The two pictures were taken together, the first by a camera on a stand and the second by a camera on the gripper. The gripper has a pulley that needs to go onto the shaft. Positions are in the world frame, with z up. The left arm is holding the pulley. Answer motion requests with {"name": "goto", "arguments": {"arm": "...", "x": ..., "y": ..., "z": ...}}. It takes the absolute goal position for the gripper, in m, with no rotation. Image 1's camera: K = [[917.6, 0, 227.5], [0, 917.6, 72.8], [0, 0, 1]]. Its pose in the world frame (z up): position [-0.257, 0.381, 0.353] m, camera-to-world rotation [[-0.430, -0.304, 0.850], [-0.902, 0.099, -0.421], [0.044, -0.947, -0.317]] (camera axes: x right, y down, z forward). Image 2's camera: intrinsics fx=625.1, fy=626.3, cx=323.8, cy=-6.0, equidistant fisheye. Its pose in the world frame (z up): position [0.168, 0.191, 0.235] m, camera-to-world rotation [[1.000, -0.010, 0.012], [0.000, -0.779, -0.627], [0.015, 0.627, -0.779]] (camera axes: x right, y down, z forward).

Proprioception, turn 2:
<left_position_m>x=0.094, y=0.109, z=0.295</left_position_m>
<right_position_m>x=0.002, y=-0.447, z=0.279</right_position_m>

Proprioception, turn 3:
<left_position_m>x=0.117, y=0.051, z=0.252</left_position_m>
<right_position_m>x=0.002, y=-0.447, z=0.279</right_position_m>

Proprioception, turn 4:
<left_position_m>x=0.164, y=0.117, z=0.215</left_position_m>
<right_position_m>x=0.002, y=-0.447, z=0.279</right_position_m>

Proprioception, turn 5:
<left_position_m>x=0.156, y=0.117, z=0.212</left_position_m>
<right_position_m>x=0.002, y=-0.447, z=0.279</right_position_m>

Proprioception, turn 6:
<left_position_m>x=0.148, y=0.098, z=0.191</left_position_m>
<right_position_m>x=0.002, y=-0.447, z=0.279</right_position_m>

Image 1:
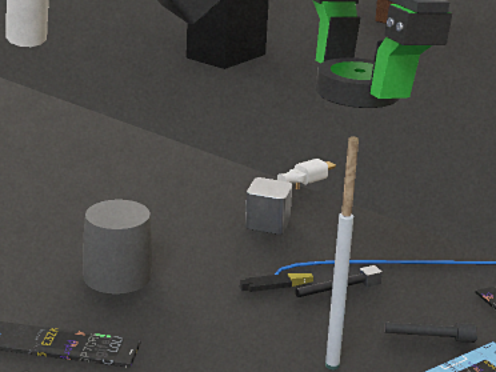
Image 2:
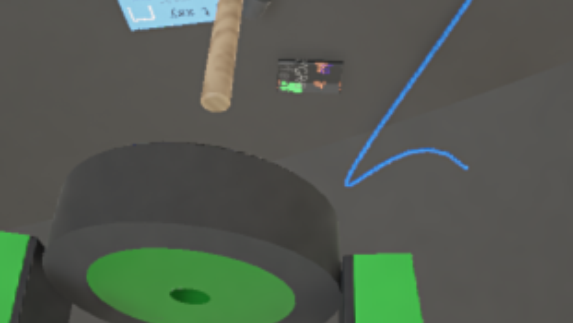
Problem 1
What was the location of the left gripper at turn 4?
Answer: x=0.164, y=0.117, z=0.215
